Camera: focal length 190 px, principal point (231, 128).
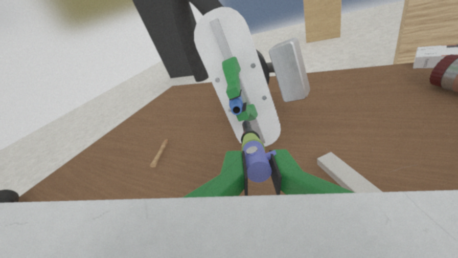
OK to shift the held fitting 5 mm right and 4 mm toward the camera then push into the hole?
Not yet. That move goes the wrong way. Move the held fitting 5 mm left and 4 mm toward the camera. Then guide it straight in.
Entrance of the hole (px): (236, 109)
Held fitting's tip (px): (246, 124)
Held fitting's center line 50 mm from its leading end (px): (258, 169)
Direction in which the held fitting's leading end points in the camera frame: [-0.02, -0.39, 0.92]
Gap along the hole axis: 21 mm
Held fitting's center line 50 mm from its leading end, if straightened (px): (255, 172)
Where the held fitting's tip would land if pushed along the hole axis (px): (244, 113)
